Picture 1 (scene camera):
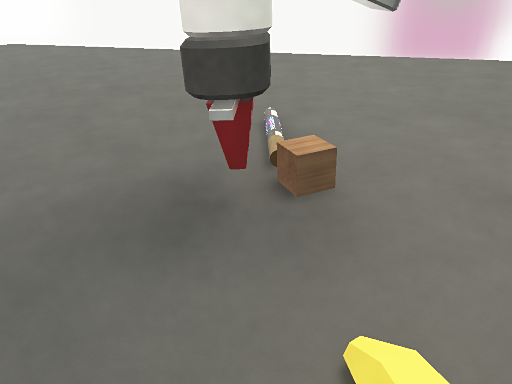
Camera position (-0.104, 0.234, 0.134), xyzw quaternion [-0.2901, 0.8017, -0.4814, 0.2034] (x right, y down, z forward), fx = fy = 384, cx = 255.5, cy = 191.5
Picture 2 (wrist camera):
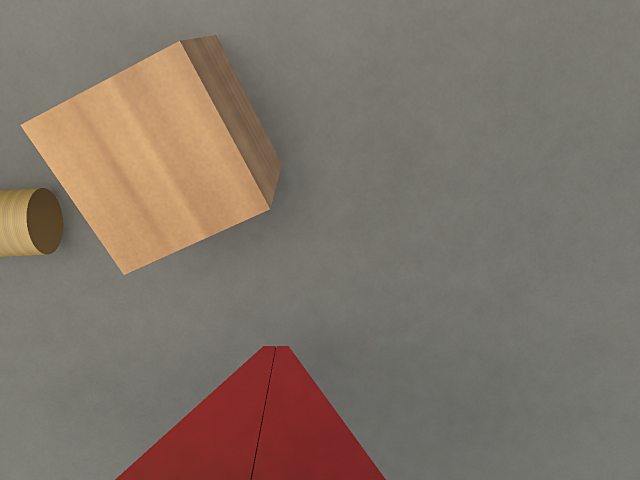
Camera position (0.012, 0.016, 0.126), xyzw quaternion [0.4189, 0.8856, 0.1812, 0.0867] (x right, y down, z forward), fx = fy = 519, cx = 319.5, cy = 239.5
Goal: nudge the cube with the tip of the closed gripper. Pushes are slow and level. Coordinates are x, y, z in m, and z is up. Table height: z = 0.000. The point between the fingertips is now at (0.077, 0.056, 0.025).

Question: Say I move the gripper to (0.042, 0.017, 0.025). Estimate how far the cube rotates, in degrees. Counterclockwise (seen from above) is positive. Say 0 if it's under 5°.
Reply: 38

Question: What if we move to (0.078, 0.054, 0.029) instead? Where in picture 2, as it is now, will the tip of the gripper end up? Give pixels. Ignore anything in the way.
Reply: (265, 371)

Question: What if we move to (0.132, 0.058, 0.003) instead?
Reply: (178, 439)

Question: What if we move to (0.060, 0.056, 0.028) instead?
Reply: (322, 324)

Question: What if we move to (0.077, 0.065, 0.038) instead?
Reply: (303, 425)
